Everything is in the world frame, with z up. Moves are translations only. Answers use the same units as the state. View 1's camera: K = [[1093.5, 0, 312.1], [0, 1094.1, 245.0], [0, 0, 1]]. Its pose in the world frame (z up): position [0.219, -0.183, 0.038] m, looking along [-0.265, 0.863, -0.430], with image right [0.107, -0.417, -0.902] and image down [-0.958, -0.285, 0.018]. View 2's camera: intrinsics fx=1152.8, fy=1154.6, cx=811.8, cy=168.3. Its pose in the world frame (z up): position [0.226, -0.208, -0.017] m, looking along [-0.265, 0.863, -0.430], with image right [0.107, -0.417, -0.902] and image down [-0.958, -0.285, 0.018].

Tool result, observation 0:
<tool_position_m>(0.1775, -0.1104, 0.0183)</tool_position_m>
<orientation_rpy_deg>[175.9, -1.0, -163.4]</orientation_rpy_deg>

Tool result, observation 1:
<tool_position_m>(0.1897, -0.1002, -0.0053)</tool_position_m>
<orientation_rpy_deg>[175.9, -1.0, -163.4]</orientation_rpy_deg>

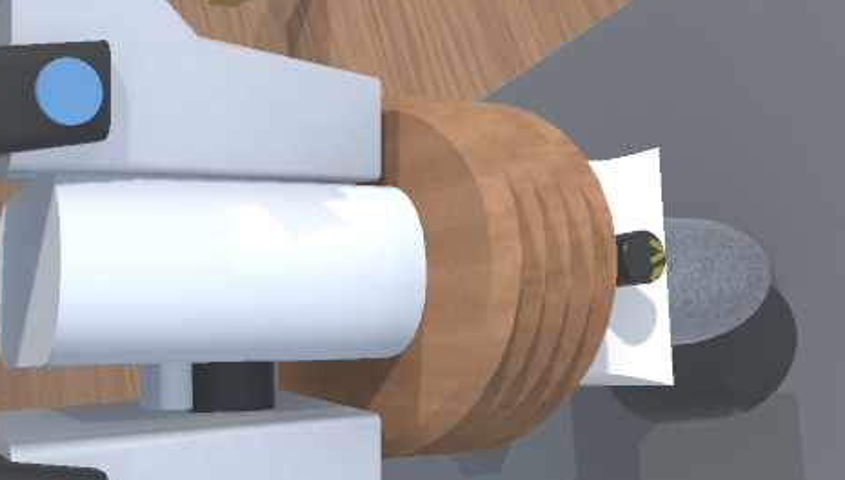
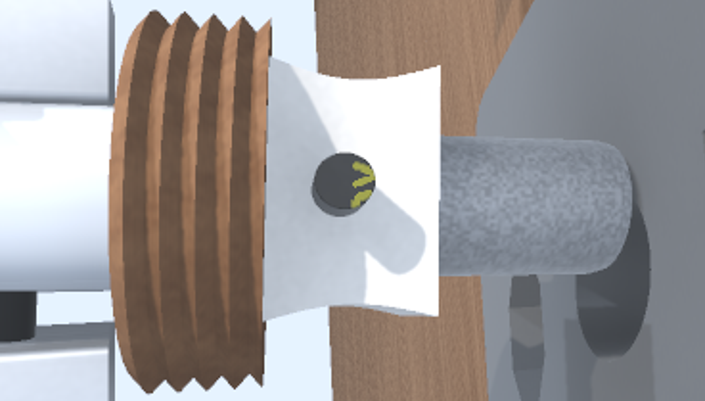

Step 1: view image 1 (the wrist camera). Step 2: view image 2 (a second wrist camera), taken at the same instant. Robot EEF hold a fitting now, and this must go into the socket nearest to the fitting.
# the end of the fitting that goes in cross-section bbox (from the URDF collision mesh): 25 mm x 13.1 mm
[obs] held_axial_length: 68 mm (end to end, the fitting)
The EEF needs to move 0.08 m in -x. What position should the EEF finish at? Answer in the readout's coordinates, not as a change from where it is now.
(0.1097, -0.1002, -0.0053)
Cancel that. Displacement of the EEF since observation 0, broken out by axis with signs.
(0.0122, 0.0102, -0.0236)
